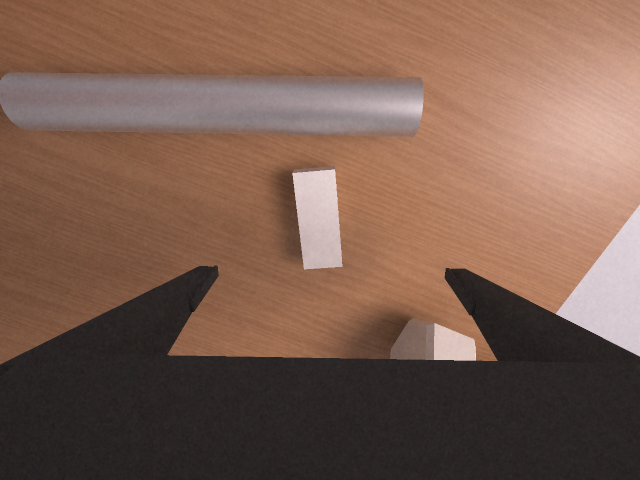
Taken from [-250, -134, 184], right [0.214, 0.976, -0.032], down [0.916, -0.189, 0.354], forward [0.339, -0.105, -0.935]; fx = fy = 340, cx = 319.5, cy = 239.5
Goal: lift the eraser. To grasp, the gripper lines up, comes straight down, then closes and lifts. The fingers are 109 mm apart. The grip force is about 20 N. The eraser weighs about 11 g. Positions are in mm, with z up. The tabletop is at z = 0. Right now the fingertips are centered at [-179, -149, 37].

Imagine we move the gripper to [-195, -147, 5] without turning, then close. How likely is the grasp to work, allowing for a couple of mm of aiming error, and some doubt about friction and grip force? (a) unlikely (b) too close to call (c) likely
c

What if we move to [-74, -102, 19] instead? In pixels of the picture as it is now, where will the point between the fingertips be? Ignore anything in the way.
[438, 395]

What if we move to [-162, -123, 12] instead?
[383, 271]

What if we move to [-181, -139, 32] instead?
[349, 260]
